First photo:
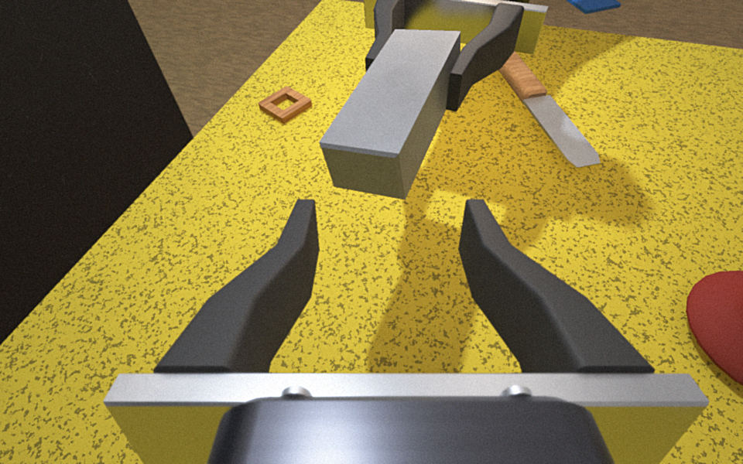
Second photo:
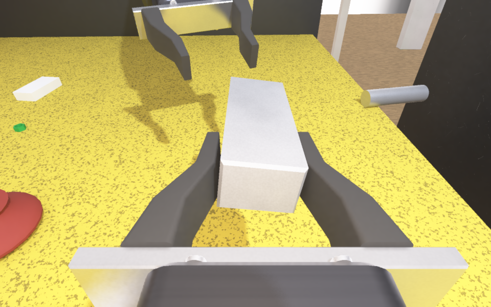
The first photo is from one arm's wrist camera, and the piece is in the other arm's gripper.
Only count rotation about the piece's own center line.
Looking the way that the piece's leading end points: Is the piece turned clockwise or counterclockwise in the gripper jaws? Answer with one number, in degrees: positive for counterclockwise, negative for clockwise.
-7
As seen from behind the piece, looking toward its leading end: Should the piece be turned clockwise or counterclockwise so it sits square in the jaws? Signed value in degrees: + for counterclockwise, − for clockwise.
7
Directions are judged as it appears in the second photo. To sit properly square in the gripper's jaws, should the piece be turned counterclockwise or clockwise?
Counterclockwise
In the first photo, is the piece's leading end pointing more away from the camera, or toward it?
Toward
